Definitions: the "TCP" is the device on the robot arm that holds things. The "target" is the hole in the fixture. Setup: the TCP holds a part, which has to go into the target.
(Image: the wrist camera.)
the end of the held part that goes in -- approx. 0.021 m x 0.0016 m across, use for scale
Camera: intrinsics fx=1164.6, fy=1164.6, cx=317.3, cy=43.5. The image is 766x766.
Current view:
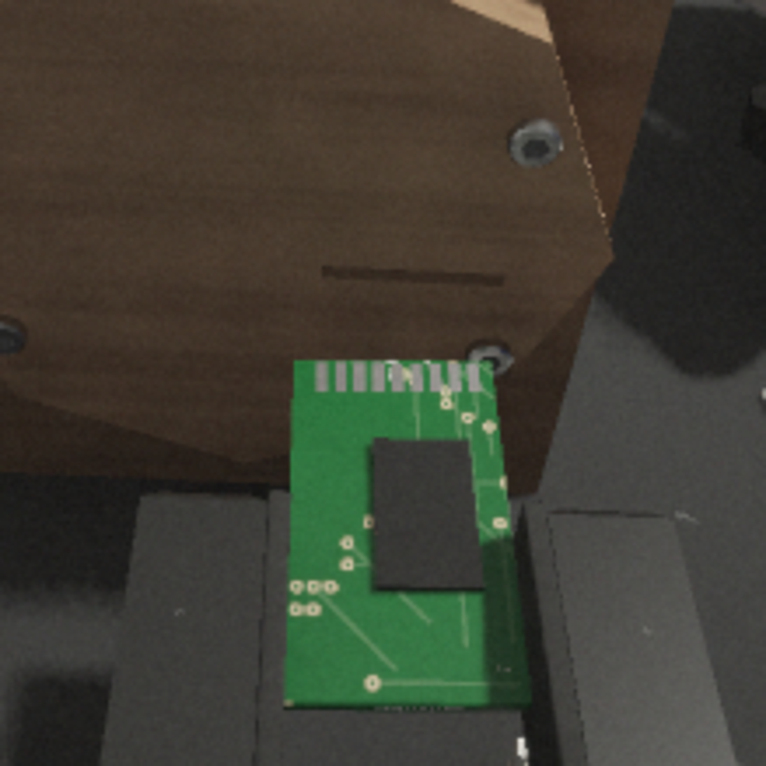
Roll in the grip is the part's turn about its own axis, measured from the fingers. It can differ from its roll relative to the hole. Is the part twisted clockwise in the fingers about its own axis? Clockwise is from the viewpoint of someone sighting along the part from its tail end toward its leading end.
no
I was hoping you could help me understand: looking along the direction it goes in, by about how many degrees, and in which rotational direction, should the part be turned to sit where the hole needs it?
4° clockwise
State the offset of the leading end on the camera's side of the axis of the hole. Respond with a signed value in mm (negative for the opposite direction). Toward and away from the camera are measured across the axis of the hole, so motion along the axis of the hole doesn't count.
0.7
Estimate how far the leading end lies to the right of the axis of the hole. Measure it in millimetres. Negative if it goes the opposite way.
-3.0
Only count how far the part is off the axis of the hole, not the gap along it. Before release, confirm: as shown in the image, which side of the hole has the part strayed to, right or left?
Left
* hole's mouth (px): [413, 276]
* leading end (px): [392, 364]
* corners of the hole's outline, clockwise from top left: [322, 266], [505, 274], [503, 286], [321, 278]
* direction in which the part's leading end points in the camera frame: [0.01, -0.63, 0.78]
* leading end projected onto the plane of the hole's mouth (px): [387, 273]
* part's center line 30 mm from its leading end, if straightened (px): [406, 644]
